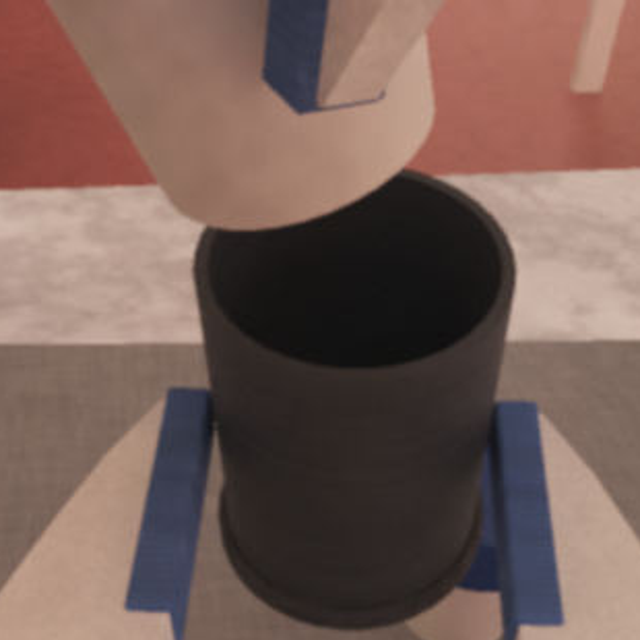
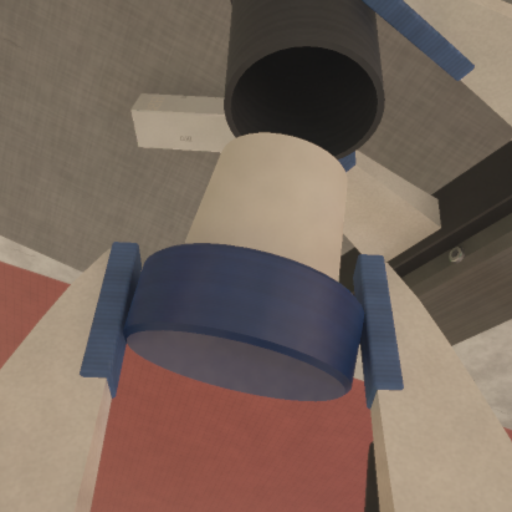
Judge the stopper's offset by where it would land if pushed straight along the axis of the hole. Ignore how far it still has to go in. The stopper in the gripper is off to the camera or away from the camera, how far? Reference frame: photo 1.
Away from the camera, 1.0 mm.

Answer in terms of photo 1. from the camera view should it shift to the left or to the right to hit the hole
to the right

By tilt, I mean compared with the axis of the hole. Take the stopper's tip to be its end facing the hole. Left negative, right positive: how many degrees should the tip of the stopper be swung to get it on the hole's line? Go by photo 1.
-16°

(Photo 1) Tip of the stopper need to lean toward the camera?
No

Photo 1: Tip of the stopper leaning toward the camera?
Yes

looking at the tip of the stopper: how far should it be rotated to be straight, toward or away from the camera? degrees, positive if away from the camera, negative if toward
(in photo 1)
+3°
